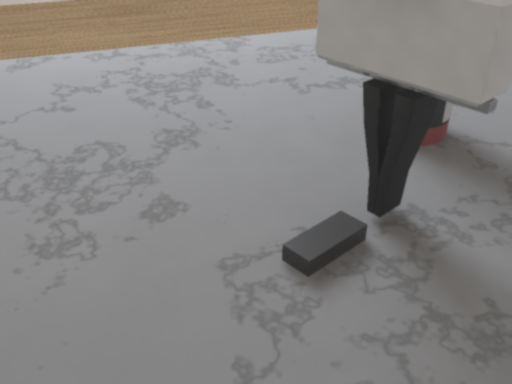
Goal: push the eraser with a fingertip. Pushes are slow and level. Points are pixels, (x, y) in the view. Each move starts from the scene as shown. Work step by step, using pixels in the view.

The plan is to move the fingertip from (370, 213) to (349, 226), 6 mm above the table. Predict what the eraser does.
Center of mass: (325, 241)
The line of the push goes through the center of mass.
That leaves almost no lever to turn it.
Answer: It slides along with almost no turn.

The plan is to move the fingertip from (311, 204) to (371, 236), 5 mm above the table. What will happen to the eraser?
Center of mass: (325, 241)
Looking along the push, its line passes 24 mm left of the center of mass.
Pushing on the left turns it clockwise.
Answer: It slides, and turns clockwise by about 50° (seen from above).

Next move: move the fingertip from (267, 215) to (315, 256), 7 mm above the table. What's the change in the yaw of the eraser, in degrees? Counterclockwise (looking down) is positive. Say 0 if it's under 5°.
Center of mass: (325, 241)
Looking along the push, its line passes 14 mm right of the center of mass.
Pushing on the right turns it counterclockwise.
Answer: 36

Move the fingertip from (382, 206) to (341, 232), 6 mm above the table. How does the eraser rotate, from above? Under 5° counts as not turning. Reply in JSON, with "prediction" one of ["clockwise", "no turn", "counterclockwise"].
Center of mass: (325, 241)
The line of the push goes through the center of mass.
That leaves almost no lever to turn it.
Answer: {"prediction": "no turn"}

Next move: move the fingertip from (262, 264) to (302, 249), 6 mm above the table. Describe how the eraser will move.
Center of mass: (325, 241)
The line of the push goes through the center of mass.
That leaves almost no lever to turn it.
Answer: It slides along with almost no turn.
